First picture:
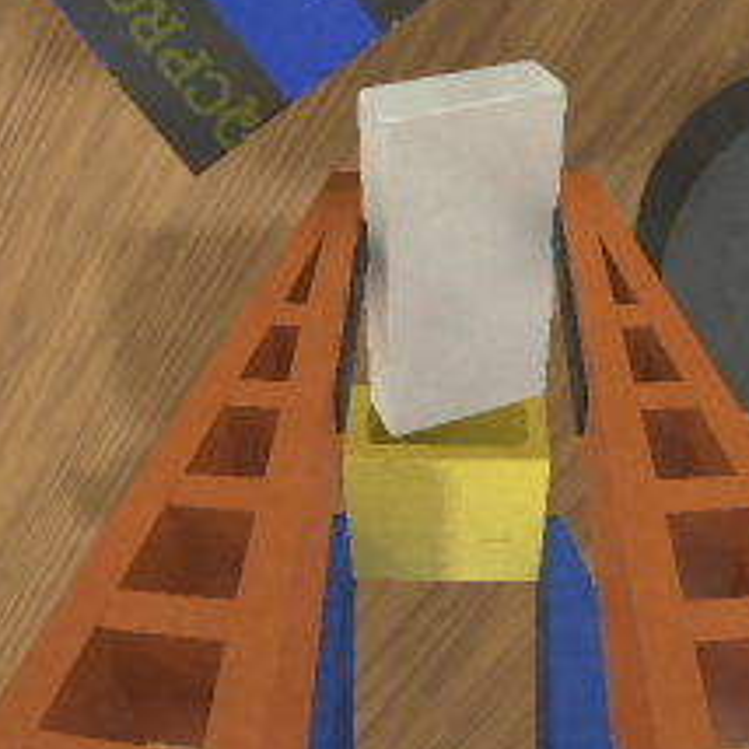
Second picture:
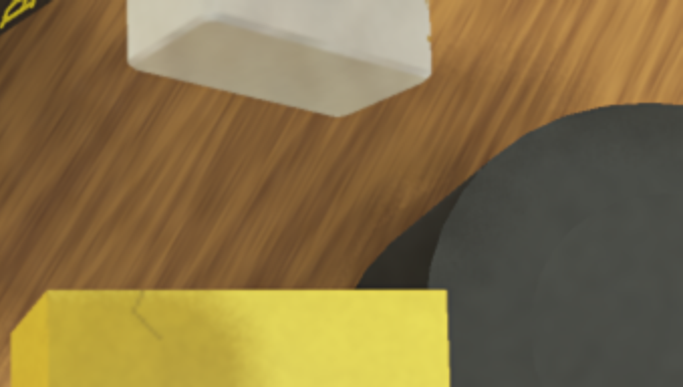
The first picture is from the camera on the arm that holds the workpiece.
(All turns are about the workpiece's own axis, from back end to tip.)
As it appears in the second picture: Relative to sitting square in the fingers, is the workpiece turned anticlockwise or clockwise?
Clockwise

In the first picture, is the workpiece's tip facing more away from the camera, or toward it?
Away

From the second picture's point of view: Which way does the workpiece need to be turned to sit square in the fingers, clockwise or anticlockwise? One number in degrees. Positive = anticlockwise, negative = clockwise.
25
